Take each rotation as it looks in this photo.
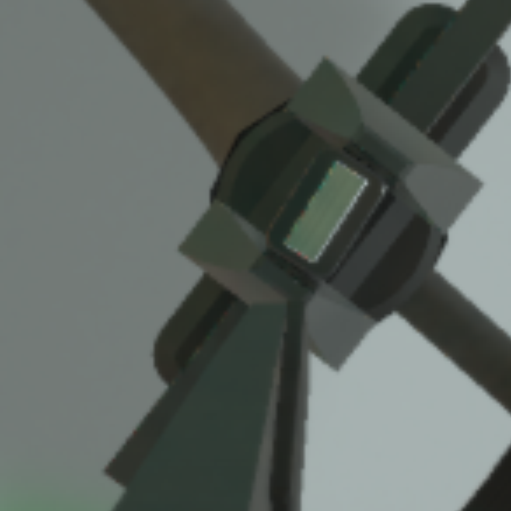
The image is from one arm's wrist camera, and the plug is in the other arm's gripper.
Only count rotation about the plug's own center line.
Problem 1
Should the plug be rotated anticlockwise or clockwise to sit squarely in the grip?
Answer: clockwise
